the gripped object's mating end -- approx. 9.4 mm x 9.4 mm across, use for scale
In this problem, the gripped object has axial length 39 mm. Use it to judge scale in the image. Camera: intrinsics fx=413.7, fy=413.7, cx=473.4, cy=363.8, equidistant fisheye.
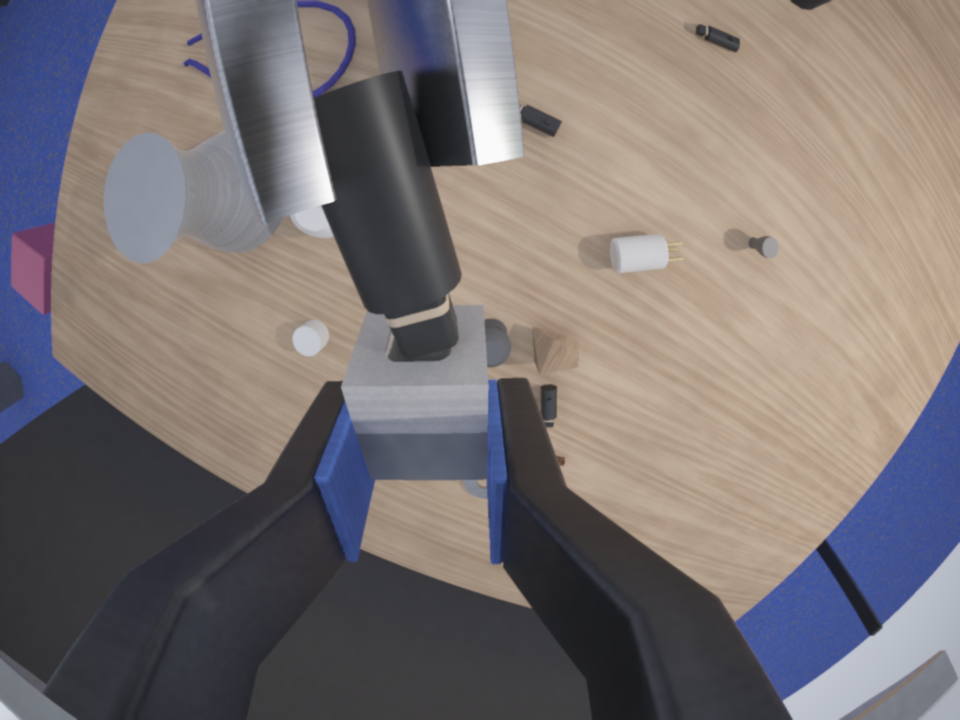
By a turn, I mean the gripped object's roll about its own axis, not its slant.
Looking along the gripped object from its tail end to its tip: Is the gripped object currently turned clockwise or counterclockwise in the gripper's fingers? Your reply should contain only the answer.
clockwise
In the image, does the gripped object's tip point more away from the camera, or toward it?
away
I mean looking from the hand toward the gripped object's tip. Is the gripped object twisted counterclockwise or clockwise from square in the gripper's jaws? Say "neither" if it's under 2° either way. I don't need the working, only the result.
clockwise
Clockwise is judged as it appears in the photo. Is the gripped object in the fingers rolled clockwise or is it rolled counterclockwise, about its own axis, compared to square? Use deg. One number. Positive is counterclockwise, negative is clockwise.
-29
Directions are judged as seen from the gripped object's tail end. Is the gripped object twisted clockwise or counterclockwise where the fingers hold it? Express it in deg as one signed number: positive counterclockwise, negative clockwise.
-29
